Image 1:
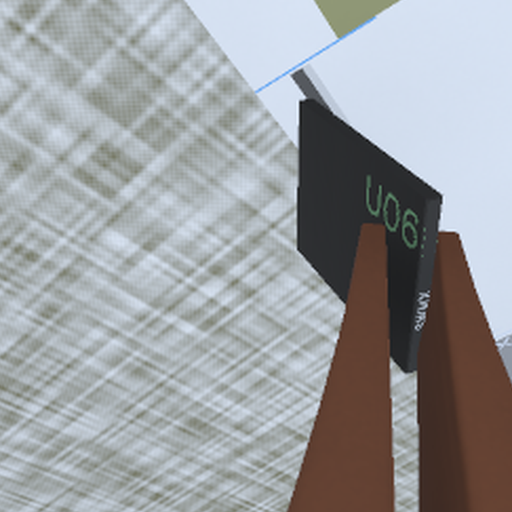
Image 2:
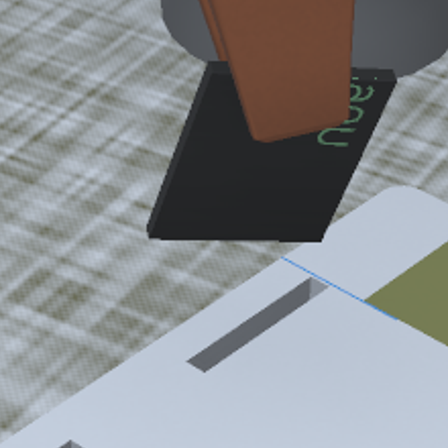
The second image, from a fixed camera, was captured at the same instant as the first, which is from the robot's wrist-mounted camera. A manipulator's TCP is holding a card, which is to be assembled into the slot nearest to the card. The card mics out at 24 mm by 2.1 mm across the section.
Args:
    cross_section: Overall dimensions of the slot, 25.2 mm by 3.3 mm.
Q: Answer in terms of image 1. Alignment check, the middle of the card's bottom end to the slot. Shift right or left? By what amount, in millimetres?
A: Right, 7.4 mm

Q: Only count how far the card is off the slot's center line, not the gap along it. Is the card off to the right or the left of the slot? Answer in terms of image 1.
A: It's off to the left.

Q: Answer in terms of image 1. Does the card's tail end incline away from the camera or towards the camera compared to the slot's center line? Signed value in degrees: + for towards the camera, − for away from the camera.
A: 5

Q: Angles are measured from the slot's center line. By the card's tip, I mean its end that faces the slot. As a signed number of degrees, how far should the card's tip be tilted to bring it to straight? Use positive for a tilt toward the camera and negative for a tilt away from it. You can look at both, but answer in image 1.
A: +5°

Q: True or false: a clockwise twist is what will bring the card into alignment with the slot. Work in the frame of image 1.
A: False

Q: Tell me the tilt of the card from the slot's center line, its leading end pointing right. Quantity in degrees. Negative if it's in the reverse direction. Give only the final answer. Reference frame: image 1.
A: -19

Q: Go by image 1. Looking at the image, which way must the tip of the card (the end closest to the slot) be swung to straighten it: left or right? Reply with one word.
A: right
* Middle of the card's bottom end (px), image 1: (303,177)
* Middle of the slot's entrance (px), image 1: (340,128)
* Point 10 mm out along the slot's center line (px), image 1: (353,166)
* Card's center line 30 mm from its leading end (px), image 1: (414,283)
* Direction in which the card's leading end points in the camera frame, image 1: [-0.39, -0.48, 0.79]
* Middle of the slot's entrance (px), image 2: (259,323)
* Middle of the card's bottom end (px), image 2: (234,235)
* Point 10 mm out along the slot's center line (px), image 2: (262,262)
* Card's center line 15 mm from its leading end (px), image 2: (265,161)
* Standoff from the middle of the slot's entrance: 9.5 mm
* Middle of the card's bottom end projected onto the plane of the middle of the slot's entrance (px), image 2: (232,292)
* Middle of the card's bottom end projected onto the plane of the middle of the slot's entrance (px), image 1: (294,140)

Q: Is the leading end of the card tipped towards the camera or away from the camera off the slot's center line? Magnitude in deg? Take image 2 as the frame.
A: Away, 13°

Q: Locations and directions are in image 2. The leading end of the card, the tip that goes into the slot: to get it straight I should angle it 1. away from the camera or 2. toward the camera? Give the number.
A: 2
